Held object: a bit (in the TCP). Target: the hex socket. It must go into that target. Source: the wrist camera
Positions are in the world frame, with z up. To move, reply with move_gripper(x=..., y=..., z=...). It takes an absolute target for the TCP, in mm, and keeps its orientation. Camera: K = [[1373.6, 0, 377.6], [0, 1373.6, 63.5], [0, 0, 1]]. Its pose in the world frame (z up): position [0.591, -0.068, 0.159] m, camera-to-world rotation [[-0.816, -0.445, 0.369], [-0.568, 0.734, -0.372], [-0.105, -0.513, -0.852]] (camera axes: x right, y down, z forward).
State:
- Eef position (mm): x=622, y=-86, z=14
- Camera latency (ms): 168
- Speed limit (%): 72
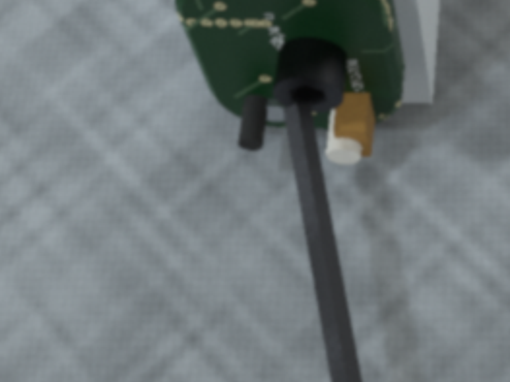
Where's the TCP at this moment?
x=622, y=-86, z=14
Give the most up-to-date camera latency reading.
168 ms
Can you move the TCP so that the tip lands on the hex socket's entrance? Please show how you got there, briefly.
Now at x=622, y=-86, z=14
Move by x=-1, y=-1, z=2
x: 622 - 1 = 621
y: -86 - 1 = -87
z: 14 + 2 = 16
So: move_gripper(x=621, y=-87, z=16)
